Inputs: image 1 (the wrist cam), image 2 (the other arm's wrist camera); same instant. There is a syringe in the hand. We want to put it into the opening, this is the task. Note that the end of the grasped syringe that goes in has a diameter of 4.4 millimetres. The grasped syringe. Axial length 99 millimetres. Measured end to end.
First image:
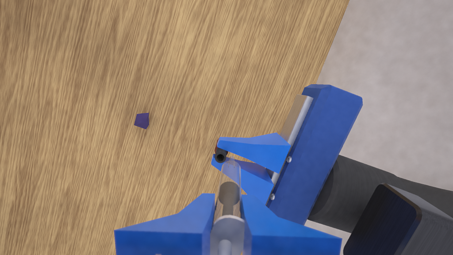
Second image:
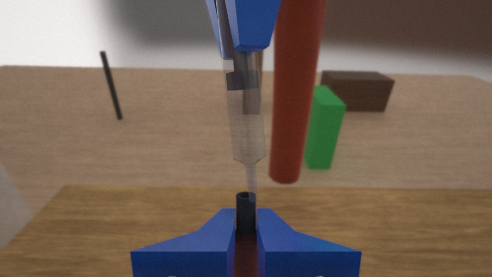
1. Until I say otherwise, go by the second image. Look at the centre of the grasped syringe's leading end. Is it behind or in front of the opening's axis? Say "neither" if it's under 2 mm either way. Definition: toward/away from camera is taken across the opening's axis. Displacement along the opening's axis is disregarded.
in front

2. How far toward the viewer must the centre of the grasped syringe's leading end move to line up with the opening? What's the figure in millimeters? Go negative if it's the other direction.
-8.3

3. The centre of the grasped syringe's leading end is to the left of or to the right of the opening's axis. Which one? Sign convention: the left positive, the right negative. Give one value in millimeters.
-3.4

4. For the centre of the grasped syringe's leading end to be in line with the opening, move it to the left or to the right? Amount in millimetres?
3.4 mm left

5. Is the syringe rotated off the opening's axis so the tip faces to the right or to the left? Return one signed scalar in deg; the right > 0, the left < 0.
6
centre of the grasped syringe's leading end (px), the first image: [231, 158]
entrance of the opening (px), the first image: [220, 157]
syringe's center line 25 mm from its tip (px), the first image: [230, 173]
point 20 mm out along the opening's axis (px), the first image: [219, 167]
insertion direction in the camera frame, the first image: [0.02, -0.19, 0.98]
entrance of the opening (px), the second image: [246, 195]
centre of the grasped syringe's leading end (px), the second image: [253, 200]
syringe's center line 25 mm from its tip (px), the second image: [248, 140]
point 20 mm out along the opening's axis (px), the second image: [246, 151]
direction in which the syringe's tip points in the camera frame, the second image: [0.10, 0.98, 0.15]
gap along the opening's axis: 1.2 mm
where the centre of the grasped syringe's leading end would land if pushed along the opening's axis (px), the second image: [253, 203]
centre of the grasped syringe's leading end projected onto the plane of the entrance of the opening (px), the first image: [231, 157]

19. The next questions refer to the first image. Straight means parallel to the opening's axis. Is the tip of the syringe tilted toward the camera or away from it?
toward

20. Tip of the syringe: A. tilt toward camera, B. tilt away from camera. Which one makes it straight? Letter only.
B
